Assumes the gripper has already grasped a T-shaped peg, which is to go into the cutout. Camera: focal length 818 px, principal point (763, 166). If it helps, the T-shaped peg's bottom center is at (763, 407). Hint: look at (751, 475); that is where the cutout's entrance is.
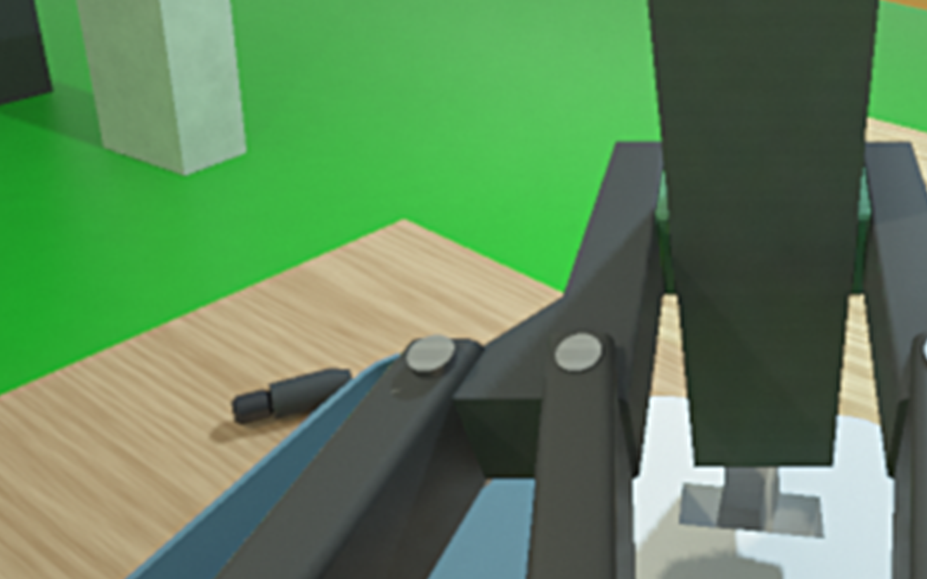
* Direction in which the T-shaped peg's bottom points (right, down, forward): [0.00, 0.78, 0.63]
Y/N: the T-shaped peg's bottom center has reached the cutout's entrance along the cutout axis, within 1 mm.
No
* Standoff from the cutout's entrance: 16.4 mm
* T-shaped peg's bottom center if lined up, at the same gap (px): (765, 406)
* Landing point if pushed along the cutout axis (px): (749, 475)
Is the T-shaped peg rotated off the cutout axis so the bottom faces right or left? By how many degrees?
Right, 7°
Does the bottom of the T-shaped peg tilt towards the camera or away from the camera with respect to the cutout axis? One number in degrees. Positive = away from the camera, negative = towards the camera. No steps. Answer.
+16
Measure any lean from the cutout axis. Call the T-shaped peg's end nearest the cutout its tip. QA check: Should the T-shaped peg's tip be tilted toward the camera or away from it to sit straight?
The tip should be tilted 16° toward the camera.
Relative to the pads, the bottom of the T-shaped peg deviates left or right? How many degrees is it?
0°
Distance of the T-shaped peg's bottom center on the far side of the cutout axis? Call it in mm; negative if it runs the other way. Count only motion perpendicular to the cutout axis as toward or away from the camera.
-0.2
